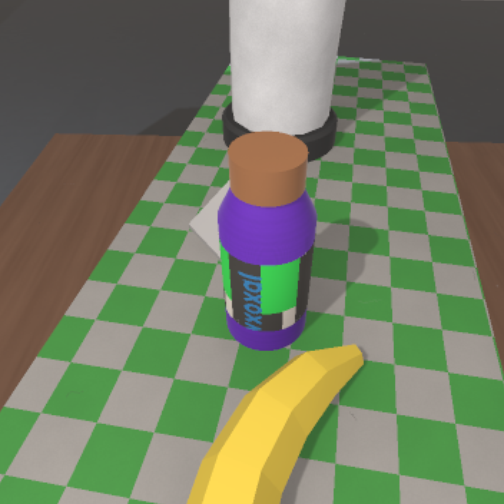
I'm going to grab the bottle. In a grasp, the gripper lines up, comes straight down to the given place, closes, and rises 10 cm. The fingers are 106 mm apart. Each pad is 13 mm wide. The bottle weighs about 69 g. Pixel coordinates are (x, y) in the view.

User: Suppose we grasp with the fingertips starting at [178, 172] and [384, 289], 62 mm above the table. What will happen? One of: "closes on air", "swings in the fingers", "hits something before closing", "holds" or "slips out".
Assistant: holds
